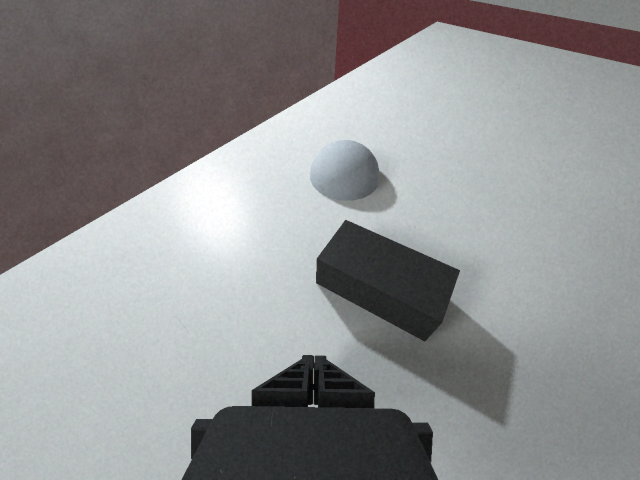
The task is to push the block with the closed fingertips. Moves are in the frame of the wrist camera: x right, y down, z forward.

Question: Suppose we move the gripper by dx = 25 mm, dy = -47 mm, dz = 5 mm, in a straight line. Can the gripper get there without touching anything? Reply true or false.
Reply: true

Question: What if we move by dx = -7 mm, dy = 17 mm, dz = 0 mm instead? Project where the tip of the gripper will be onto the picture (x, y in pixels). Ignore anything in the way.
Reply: (301, 400)

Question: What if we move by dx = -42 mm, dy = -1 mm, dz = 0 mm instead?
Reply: (240, 369)

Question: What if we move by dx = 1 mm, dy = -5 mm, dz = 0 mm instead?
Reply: (314, 362)

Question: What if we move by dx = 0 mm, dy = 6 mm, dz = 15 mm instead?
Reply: (314, 370)

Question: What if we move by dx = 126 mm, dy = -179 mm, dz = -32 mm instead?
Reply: (587, 12)
